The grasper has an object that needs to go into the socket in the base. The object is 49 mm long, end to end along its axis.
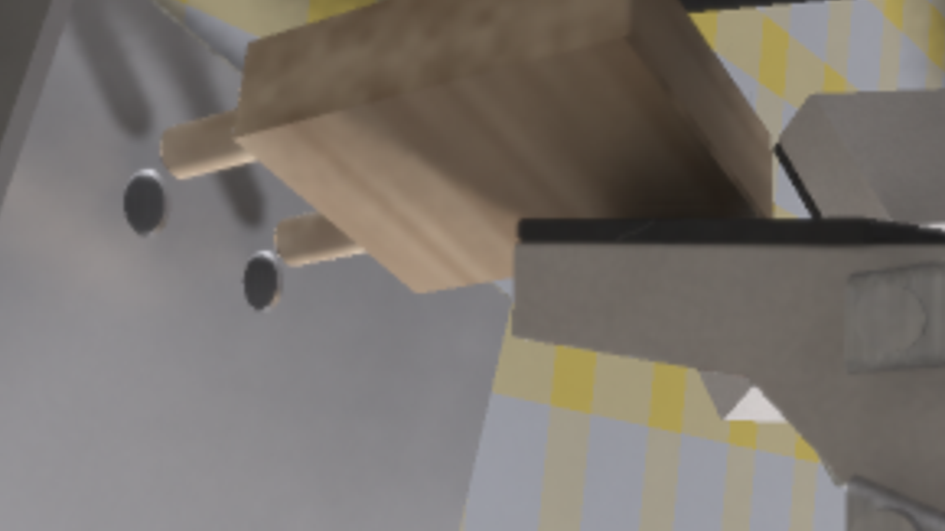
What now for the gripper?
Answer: Tilt the object's back end 10° down in the image and 5° closer to the camera, pivoting on its tip. Turn it 2° counterclockwise, as seen from its back end. Move the object 4 mm down in the image and 1 mm closer to the camera. Then push it straight in.
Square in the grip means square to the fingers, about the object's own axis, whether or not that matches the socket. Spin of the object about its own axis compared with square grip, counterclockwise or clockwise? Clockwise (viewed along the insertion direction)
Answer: clockwise
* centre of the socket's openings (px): [208, 244]
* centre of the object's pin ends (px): [231, 200]
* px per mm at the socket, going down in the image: 9.8
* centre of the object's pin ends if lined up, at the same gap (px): [224, 244]
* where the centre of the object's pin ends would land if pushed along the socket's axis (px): [215, 200]
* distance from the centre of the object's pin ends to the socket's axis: 5 mm
